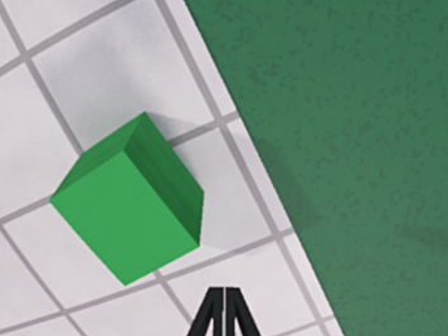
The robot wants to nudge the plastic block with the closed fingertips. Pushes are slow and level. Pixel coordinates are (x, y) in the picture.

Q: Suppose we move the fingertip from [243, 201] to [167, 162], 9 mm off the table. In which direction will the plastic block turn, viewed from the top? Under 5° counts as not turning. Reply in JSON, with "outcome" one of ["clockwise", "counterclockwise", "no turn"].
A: {"outcome": "counterclockwise"}
